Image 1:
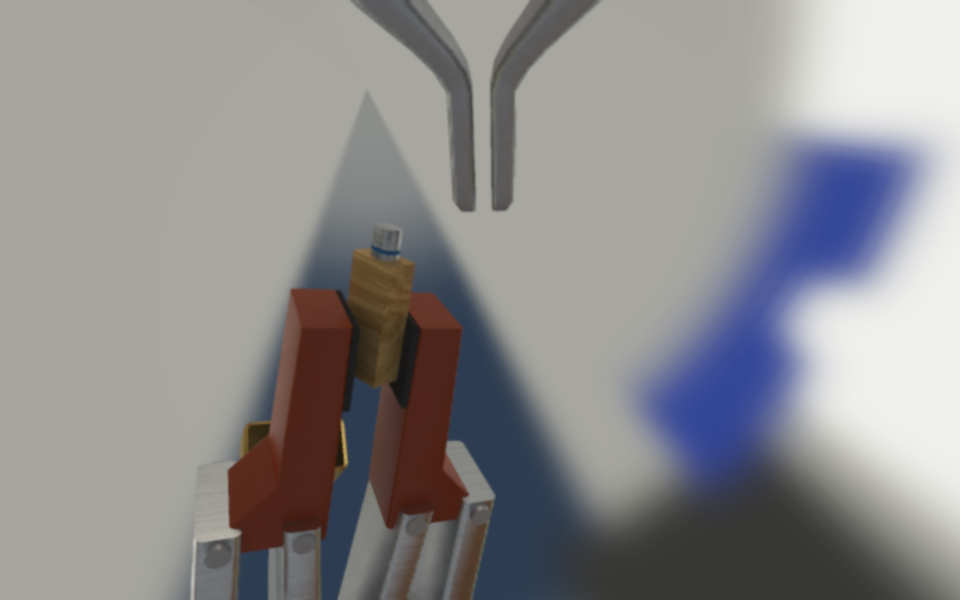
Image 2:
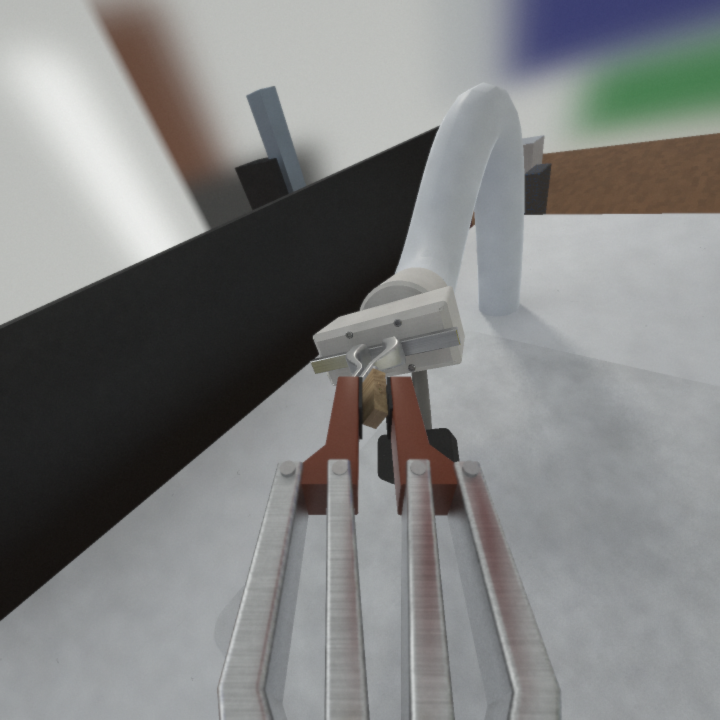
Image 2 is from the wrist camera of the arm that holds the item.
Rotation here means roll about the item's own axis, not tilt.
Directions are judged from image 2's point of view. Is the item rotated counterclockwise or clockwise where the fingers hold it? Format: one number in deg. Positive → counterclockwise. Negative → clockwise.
-28
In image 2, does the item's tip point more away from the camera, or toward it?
away
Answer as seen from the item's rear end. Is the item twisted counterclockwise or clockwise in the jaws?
clockwise
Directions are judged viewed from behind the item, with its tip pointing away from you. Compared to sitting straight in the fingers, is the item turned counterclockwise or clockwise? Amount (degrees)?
28 degrees clockwise
